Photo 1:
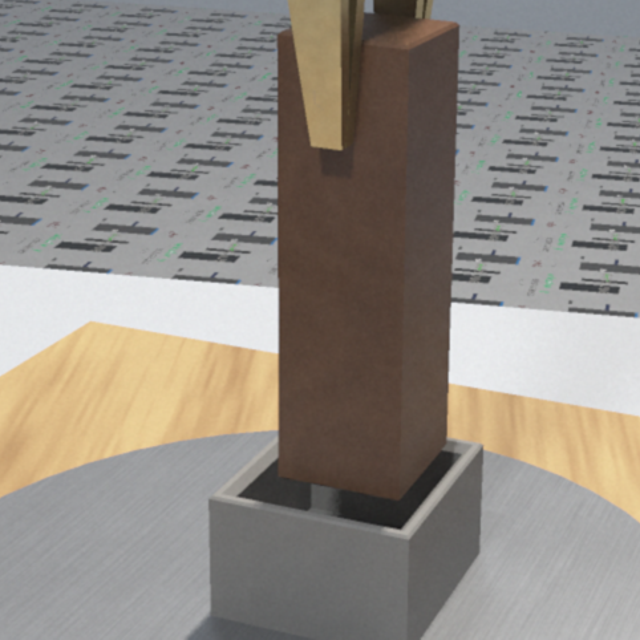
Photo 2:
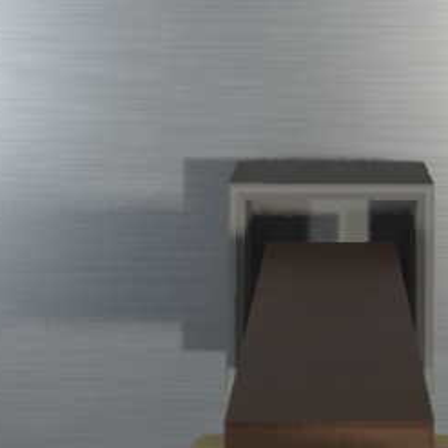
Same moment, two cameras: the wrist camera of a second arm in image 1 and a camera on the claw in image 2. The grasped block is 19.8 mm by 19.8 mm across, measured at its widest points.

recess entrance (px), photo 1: (352, 468)
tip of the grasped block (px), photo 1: (364, 462)
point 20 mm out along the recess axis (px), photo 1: (353, 350)
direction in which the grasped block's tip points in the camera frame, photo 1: [-0.05, 0.96, 0.28]
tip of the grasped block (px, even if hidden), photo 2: (330, 306)
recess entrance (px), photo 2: (330, 289)
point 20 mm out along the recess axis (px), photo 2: (330, 331)
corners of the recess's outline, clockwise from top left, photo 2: (244, 201), (417, 201), (416, 378), (242, 378)
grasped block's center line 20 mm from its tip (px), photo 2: (330, 350)
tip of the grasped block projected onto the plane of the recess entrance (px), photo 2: (330, 303)
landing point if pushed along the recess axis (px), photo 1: (364, 470)
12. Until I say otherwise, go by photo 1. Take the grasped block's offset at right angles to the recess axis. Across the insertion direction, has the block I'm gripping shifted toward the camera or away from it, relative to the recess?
It has shifted toward the camera.
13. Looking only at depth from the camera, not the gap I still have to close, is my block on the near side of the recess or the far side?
It's on the near side.
